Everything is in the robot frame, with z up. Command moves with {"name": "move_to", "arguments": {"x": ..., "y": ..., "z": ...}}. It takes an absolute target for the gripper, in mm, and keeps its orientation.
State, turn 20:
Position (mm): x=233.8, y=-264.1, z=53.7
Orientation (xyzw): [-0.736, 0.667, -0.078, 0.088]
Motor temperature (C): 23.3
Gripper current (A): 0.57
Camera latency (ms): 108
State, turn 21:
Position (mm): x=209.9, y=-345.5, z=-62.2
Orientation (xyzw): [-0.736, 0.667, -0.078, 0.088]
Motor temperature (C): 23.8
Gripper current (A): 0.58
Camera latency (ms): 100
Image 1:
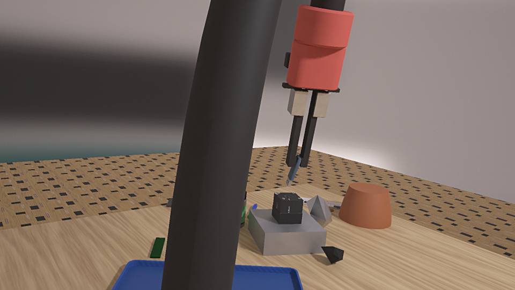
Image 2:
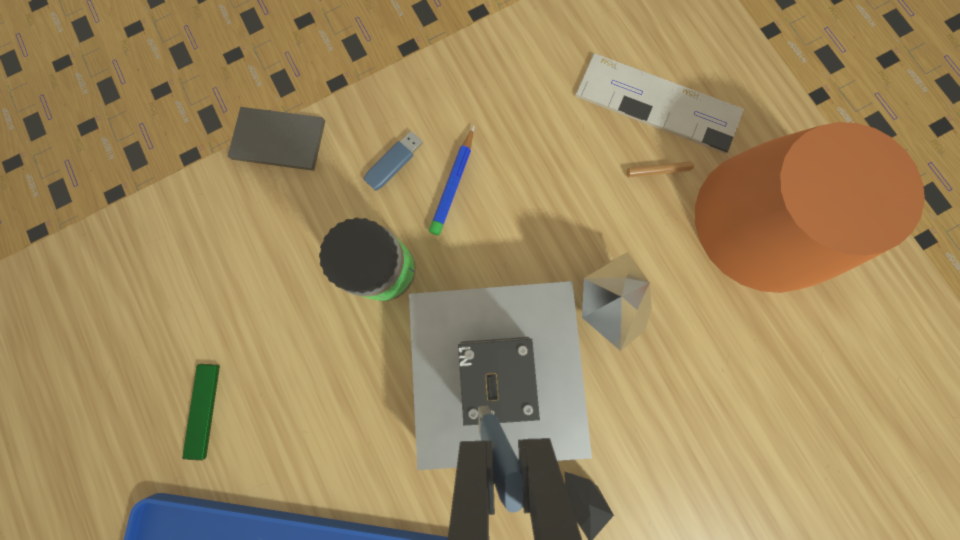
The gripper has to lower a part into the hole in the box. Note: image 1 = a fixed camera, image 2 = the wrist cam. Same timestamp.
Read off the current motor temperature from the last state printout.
23.8 C
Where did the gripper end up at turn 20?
x=233.8, y=-264.1, z=53.7
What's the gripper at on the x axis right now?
209.9
